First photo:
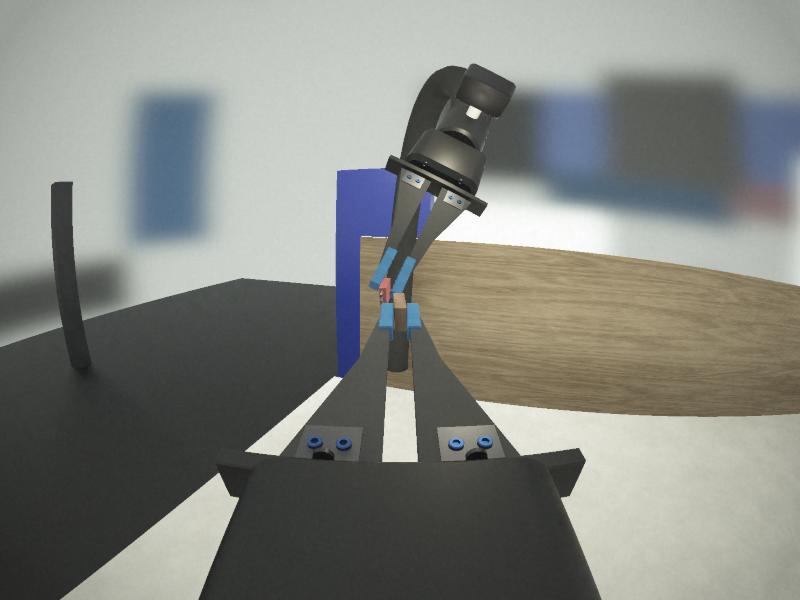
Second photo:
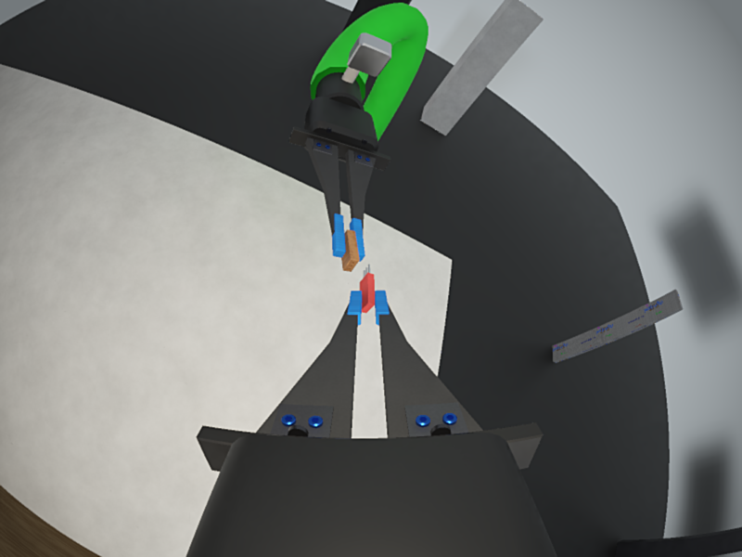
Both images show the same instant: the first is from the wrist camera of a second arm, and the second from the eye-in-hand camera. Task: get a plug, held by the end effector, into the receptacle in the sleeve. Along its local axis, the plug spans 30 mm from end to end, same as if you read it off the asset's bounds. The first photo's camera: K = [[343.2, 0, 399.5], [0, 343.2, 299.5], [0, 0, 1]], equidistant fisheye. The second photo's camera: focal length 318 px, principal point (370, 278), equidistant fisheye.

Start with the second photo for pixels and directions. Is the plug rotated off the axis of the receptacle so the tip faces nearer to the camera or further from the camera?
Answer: further
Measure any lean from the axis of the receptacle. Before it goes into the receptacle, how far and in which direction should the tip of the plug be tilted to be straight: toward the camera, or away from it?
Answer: 4° toward the camera
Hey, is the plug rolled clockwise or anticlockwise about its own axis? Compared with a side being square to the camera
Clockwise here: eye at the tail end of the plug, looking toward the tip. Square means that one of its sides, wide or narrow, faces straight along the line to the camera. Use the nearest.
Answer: clockwise
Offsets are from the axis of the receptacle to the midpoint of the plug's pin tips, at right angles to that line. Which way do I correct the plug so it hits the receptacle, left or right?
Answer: left
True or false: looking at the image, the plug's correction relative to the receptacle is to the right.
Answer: False
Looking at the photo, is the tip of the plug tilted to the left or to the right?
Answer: To the right.
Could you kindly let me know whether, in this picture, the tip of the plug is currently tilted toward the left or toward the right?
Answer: The tip is tilted toward the right.
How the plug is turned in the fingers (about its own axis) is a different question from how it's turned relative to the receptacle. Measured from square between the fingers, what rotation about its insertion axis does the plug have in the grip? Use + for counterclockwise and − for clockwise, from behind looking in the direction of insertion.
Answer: -27°
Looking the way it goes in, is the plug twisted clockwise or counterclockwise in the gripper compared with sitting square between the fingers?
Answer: It's twisted clockwise in the gripper.
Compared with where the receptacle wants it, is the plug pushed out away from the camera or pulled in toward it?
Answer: Pushed out
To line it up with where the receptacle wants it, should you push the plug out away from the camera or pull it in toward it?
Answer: Pull in
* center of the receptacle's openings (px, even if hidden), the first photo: (398, 303)
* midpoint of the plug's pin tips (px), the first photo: (381, 301)
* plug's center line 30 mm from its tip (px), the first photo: (387, 286)
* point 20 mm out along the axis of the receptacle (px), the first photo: (397, 292)
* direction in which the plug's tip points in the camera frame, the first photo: [-0.09, 0.33, -0.94]
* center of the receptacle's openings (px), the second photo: (351, 266)
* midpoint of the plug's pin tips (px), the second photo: (366, 267)
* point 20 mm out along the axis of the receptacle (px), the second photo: (354, 293)
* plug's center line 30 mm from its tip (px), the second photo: (367, 308)
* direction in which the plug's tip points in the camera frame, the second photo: [-0.02, -0.82, 0.57]
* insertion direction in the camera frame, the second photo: [-0.14, -0.84, 0.52]
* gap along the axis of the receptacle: 0.2 mm
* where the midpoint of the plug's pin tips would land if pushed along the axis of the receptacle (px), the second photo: (366, 267)
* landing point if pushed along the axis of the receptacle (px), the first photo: (381, 301)
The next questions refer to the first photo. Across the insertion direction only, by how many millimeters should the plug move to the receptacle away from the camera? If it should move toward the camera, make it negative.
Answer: +1.6 mm
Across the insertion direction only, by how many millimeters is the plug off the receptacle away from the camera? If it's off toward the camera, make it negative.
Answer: -1.6 mm
